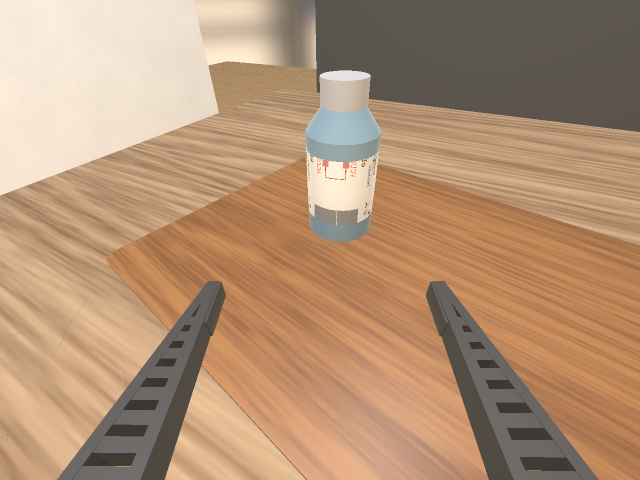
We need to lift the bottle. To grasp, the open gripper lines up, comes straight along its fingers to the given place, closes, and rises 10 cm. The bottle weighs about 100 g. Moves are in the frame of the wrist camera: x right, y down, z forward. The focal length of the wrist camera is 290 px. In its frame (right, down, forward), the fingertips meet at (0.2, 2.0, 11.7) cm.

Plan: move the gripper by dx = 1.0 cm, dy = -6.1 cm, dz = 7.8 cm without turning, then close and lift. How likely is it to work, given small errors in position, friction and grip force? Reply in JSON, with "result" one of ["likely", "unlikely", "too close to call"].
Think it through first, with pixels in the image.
Open fingertips: (276, 178) and (399, 177)
Their height above the table: 4.1 cm
Way in: clear.
The fingers overlap it by 1.8 cm from their tips.
Width at the pads: 4.4 cm
Once gripped, the pads press on it about 15° from head-on.
Weight: about 100 g
Center of mass: (341, 170)
The pads can hold that.
Answer: {"result": "likely"}

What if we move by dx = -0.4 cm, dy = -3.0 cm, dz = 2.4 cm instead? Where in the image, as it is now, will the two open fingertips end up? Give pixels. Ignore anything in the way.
(232, 219) and (401, 219)

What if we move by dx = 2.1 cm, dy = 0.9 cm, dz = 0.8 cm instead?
(279, 305) and (470, 306)

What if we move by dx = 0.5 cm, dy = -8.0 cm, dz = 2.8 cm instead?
(252, 120) and (417, 118)

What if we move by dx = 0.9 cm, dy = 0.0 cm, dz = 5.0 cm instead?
(268, 274) and (411, 273)

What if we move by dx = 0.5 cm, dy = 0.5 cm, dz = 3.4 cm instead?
(255, 287) and (413, 287)

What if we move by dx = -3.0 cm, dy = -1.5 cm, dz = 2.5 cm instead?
(180, 248) and (347, 248)

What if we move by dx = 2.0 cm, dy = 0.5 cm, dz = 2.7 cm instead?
(282, 290) and (448, 290)

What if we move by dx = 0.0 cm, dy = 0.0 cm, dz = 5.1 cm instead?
(253, 273) and (394, 273)
